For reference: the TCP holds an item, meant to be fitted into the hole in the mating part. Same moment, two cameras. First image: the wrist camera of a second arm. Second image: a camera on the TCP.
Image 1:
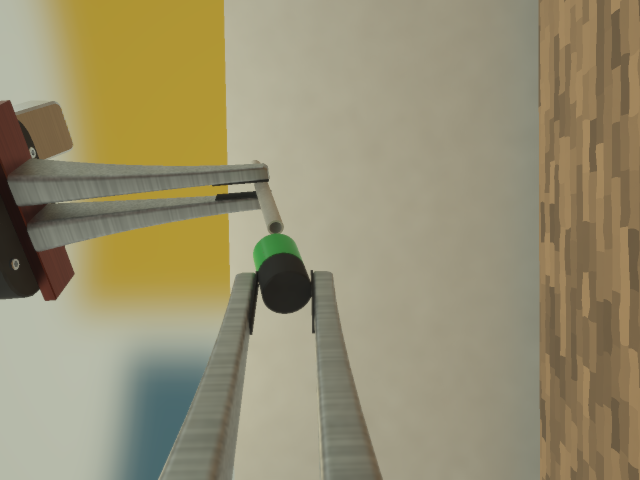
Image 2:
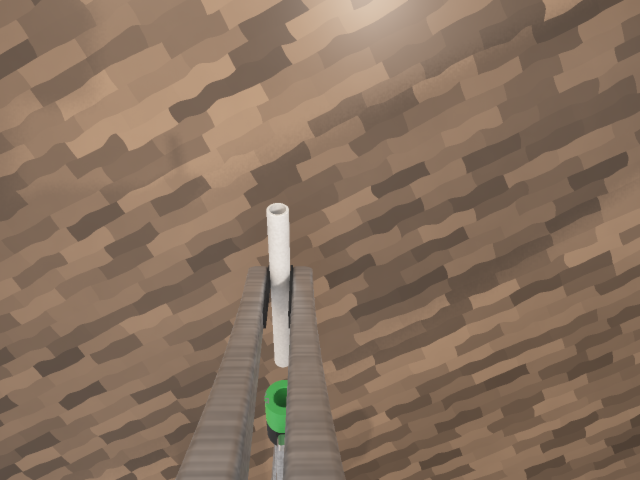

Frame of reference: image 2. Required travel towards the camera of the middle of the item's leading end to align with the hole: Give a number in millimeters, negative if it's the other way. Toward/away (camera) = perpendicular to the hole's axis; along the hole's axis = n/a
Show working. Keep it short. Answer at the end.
Image 2: tip at (283, 360), hole at (284, 396)
Image 1: tip at (275, 227), hole at (275, 253)
Let g be the gap along the axis, d the offset away from image 2's camera, and s the offset to the right in image 2
s ≈ 0.0 mm
In image 2 it looks 12.4 mm out along the axis: 0.54 g + 0.84 d = 12.4
In image 1 it looks 2.7 mm across the axis (right is positive): 0.98 d + 0.2 s = 2.7
Solving: g = 18.7 mm, d = 2.8 mm
So: 2.8

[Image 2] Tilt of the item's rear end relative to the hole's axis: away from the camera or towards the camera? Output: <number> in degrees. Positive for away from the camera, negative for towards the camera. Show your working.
If it were straight, the item would be seen about 37° from end-on
It's seen about 37° from end-on
Its rear end leans 37 - 37 = 0°
So: 0

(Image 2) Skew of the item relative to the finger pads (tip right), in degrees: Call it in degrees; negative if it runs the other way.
0
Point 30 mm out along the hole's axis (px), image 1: (263, 215)
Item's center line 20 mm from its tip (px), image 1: (268, 205)
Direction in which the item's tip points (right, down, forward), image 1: [0.22, 0.46, -0.86]
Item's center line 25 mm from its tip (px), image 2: (281, 312)
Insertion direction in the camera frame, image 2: [-0.02, 0.76, 0.65]
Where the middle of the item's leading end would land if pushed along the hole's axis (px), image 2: (284, 390)
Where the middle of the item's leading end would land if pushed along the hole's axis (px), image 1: (283, 252)

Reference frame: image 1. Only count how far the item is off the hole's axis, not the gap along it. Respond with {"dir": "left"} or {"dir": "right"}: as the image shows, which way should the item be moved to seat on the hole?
{"dir": "left"}
